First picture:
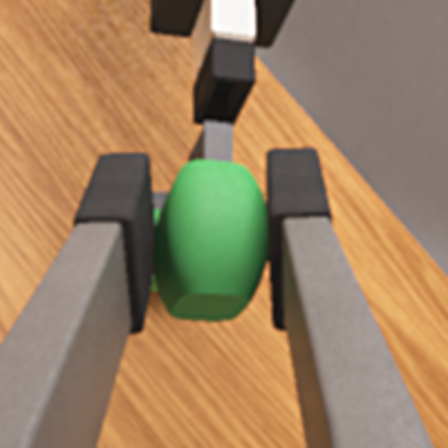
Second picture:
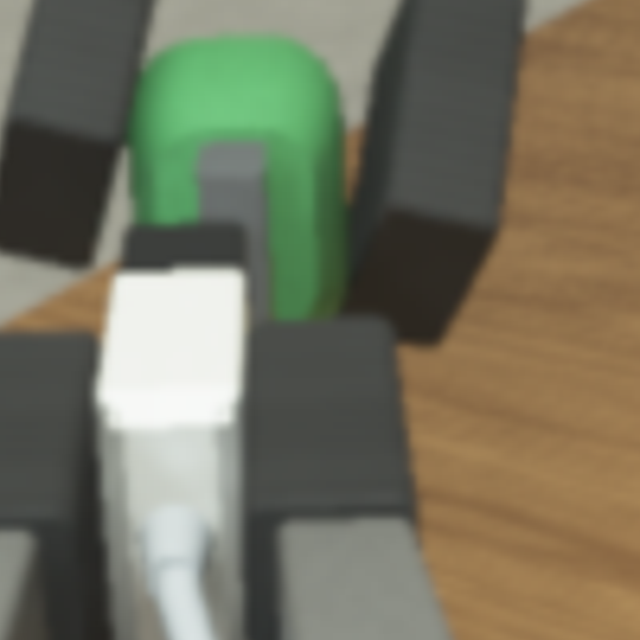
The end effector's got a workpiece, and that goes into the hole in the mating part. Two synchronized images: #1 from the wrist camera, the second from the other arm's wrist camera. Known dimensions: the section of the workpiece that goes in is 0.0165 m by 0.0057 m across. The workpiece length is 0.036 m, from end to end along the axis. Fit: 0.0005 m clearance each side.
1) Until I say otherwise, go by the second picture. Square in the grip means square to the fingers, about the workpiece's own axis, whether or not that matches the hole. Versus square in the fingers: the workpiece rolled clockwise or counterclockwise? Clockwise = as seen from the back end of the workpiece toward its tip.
Clockwise

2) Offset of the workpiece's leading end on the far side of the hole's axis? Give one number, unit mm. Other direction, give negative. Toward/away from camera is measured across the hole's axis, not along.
-2.8

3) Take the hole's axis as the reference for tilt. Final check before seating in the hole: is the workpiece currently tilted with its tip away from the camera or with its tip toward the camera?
It is tilted with its tip 2.0° toward the camera.

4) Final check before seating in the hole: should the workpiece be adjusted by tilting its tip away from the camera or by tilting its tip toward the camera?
It should be adjusted by tilting its tip 2.0° away from the camera.

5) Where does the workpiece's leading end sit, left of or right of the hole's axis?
Right

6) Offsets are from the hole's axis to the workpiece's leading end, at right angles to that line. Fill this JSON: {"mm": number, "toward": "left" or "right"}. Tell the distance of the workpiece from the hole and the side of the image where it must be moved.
{"mm": 3.3, "toward": "left"}
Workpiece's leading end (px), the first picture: (209, 140)
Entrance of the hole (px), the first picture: (223, 104)
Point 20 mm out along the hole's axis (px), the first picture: (224, 188)
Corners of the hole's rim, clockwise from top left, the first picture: (217, 81), (248, 84), (228, 126), (199, 122)
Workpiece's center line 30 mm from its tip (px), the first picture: (209, 279)
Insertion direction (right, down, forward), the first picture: [-0.03, -0.84, 0.55]
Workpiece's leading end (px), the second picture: (235, 266)
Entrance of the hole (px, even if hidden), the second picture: (190, 341)
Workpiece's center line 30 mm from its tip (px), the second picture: (239, 168)
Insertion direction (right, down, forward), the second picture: [0.03, 0.30, -0.95]
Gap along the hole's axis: 10.6 mm
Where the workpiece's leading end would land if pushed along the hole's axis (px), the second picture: (233, 311)
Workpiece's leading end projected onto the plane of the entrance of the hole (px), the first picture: (209, 96)
